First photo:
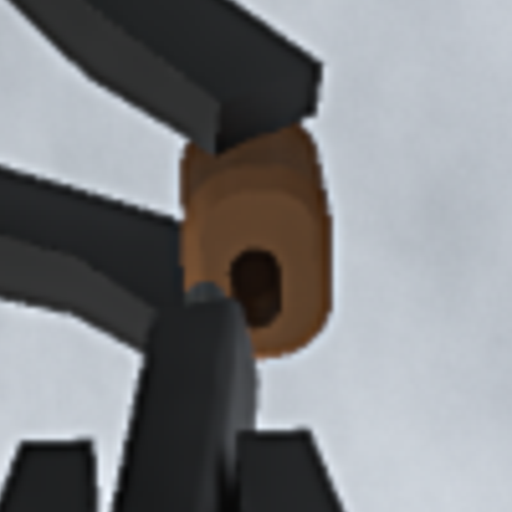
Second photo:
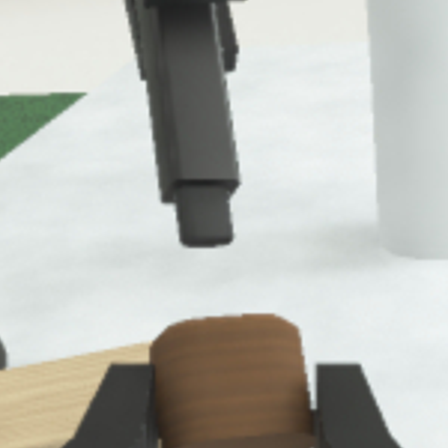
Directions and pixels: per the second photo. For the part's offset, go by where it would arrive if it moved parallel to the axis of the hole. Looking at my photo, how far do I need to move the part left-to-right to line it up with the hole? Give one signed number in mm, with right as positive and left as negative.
+2 mm

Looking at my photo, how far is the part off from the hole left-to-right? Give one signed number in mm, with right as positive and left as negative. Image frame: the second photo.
-2 mm

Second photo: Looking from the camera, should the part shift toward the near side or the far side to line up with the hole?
Far side

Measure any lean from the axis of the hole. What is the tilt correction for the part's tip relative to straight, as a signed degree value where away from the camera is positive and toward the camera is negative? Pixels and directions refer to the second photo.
-5°

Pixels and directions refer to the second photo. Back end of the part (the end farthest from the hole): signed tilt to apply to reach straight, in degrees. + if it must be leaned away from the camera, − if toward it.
5°

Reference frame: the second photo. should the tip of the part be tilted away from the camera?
no
